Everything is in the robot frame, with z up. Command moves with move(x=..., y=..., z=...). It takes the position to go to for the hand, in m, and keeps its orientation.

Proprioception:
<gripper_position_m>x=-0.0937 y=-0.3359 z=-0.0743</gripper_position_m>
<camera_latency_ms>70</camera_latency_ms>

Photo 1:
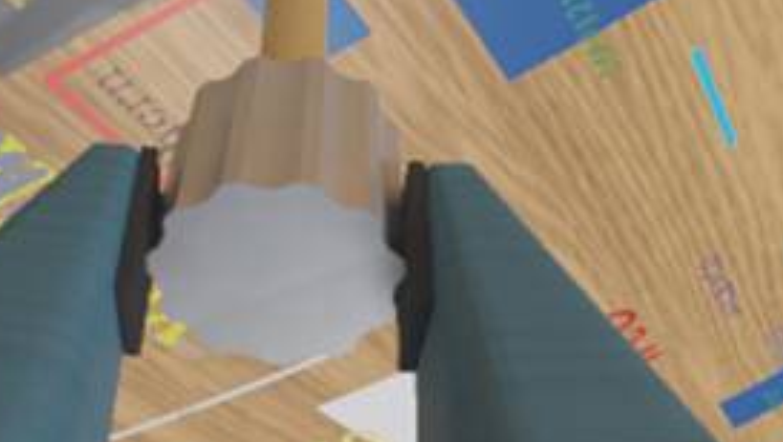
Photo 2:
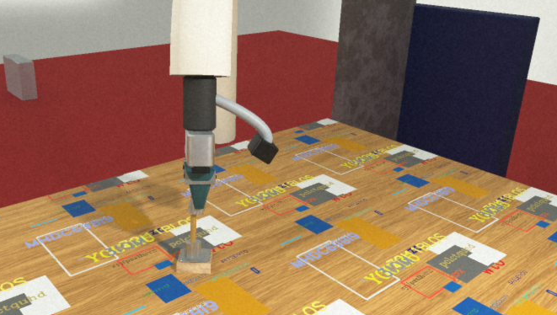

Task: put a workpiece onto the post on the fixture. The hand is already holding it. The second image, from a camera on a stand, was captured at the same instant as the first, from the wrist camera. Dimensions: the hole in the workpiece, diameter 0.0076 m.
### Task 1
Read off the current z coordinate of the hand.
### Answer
-0.0743 m
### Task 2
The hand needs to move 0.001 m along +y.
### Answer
move(x=-0.0937, y=-0.3349, z=-0.0743)
